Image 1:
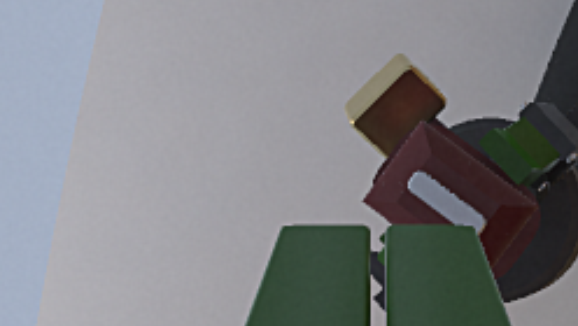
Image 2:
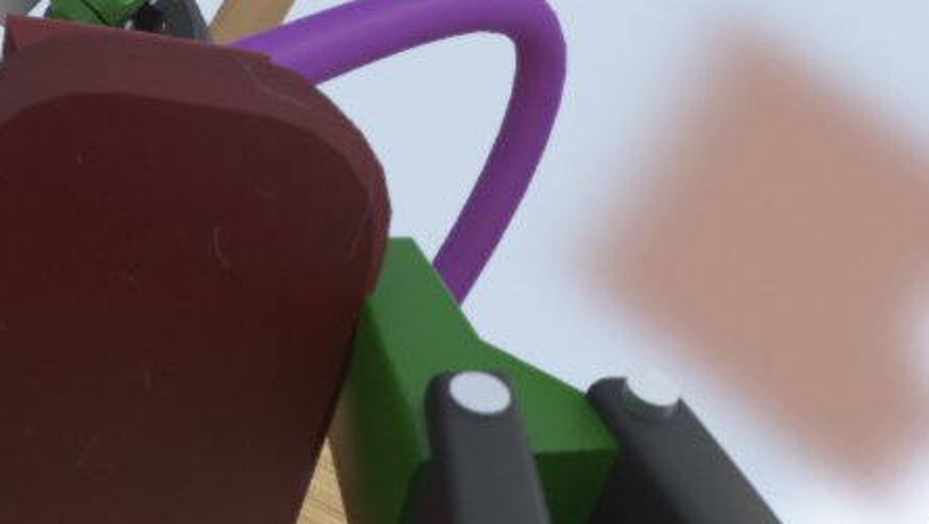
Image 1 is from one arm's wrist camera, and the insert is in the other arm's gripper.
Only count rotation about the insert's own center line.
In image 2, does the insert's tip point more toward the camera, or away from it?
Away
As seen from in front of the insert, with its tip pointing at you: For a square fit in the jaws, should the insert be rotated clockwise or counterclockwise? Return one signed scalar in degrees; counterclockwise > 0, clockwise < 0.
-10
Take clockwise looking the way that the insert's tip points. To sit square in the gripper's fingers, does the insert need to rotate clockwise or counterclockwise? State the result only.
Counterclockwise
